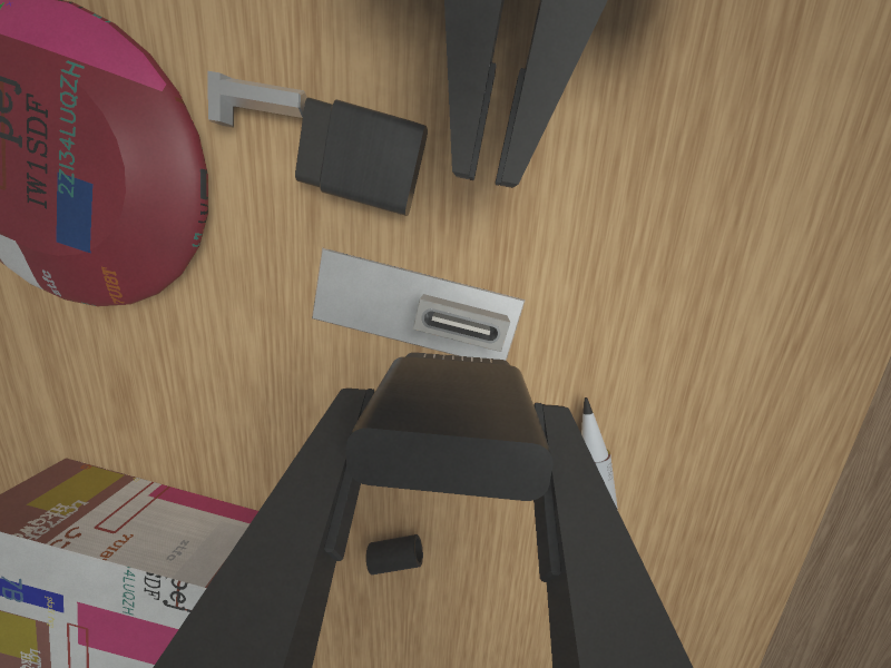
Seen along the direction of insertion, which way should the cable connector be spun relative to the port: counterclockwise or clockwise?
It should be spun clockwise.

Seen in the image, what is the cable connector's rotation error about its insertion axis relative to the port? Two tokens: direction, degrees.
anticlockwise 10.2

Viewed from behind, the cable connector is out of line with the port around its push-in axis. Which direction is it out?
Counterclockwise
